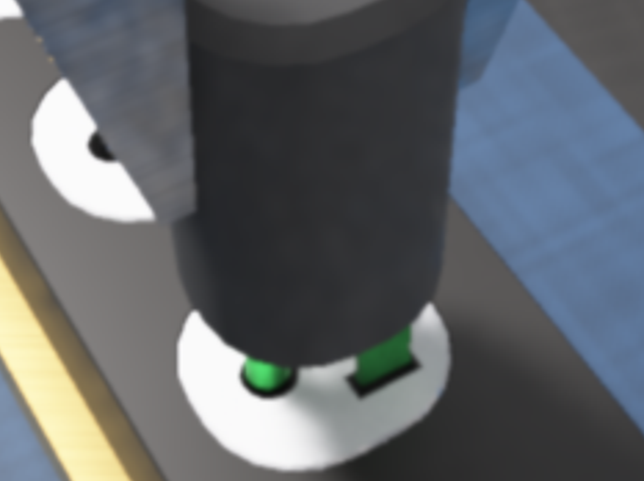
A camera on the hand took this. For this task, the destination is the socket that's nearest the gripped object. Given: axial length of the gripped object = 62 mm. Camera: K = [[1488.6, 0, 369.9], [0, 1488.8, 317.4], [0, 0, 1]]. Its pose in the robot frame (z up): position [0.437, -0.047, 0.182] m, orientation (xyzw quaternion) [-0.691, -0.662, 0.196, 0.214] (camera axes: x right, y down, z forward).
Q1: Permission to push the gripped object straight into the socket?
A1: Yes. It's lined up and straight, so guide it straight in.
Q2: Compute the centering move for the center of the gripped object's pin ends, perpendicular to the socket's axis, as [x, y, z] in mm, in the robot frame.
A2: [0.2, 0.1, 0.0]
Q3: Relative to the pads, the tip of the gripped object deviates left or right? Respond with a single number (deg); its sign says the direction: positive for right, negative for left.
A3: 0.1
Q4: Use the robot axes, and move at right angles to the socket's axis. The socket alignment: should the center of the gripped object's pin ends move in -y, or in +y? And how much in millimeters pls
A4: 0.1 mm +y
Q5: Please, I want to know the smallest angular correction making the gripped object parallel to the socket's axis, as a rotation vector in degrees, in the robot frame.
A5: [0, 0, 0]
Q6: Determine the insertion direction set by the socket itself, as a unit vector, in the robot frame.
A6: [0.00, 0.00, -1.00]
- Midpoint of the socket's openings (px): [314, 350]
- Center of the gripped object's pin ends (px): [313, 348]
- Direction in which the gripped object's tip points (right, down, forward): [-0.01, 0.55, 0.83]
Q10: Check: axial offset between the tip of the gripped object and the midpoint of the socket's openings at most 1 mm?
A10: Yes
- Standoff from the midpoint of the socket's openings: 0.2 mm
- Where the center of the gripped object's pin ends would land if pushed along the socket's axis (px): [313, 349]
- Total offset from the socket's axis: 0.2 mm
